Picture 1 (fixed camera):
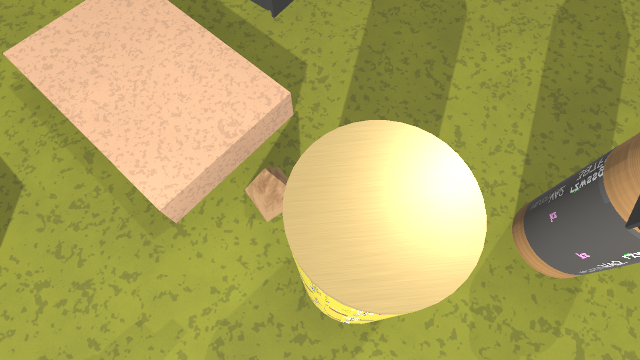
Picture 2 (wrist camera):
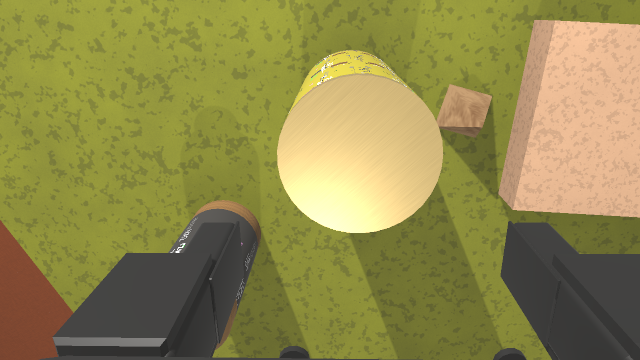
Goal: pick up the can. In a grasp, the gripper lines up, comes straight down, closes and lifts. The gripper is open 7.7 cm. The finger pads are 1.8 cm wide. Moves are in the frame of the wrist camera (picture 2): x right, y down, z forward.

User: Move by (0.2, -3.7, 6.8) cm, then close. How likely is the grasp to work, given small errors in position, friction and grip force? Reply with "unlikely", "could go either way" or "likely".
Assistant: likely
